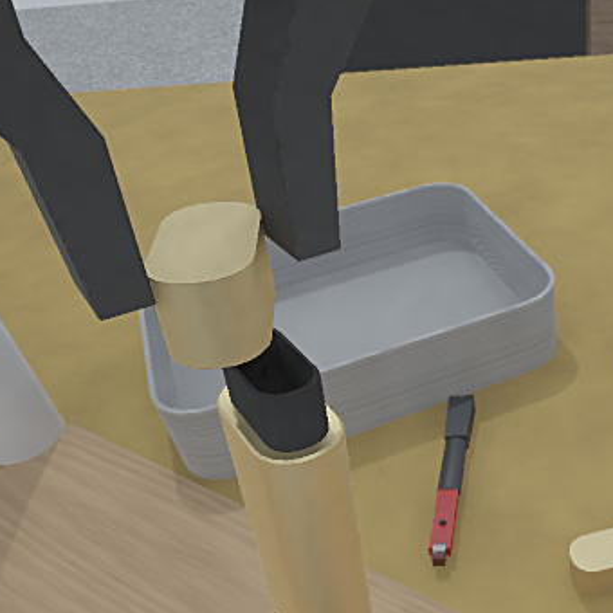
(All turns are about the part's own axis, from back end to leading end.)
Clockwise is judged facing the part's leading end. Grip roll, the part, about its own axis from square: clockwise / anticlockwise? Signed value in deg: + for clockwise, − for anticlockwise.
-27

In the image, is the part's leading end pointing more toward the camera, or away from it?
away

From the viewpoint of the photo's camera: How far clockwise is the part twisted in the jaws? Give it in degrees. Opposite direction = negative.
27

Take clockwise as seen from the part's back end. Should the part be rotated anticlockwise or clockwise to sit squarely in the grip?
anticlockwise
